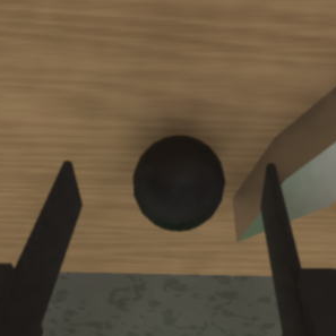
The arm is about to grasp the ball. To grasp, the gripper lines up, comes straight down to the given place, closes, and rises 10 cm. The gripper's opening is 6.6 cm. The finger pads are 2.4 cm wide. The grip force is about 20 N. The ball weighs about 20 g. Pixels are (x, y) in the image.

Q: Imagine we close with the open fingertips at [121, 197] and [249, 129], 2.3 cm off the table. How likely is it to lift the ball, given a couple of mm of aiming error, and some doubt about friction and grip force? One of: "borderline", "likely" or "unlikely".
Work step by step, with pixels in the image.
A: Way in: clear.
The fingers overlap it by 1.7 cm from their tips.
Width at the pads: 3.8 cm
Once gripped, the pads press on it about 10° from head-on.
Weight: about 20 g
Center of mass: [179, 181], 0.8 cm horizontally from the middle of where it's gripped
The pads can hold that.
Answer: likely
